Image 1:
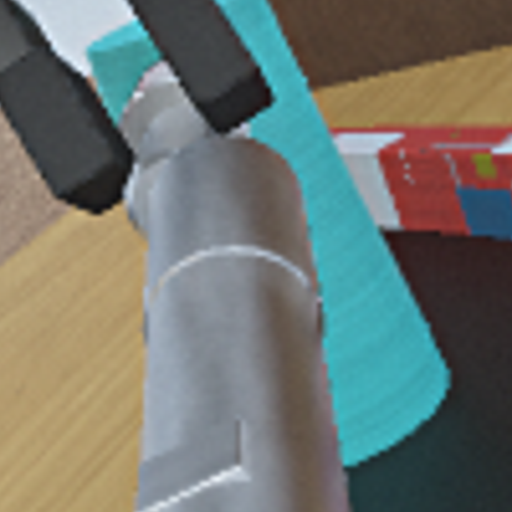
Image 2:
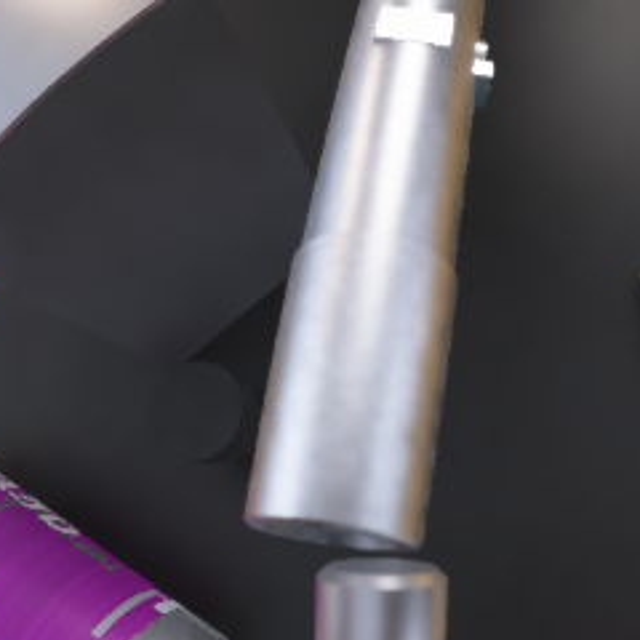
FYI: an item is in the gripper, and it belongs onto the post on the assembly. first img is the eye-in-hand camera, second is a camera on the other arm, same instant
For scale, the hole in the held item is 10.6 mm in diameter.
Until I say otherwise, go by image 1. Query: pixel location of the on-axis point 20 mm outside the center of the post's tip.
(174, 242)

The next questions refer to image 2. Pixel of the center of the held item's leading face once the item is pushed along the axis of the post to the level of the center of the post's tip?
(332, 560)

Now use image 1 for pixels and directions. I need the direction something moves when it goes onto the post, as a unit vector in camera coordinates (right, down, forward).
[-0.01, -0.31, 0.95]

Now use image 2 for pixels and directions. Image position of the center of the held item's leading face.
(332, 537)

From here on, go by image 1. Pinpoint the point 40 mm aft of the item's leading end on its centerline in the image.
(240, 459)

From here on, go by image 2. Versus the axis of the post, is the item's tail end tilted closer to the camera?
no

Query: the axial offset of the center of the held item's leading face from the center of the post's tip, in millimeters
1.8 mm

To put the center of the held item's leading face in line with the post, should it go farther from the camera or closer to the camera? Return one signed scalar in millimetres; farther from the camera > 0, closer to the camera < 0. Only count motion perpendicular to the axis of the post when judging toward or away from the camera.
-2.4

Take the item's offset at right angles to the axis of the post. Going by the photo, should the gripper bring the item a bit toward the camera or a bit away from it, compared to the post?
A bit toward the camera, 2.4 mm.

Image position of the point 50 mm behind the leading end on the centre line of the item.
(412, 62)

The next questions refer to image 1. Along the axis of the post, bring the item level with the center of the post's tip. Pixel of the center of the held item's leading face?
(226, 201)

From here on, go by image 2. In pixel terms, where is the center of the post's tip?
(382, 566)

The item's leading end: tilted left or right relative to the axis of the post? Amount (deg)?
left, 8°

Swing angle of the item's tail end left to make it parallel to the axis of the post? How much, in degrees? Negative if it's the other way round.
8

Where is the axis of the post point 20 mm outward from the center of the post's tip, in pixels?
(386, 299)

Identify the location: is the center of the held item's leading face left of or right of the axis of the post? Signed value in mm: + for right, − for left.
-3.8

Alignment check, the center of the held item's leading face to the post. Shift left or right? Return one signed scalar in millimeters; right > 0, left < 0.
3.8

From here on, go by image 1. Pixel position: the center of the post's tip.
(177, 201)

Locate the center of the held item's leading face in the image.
(226, 204)

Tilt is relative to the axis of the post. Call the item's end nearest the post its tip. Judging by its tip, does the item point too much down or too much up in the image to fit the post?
up

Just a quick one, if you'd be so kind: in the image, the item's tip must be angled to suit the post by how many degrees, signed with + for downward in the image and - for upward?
+15°
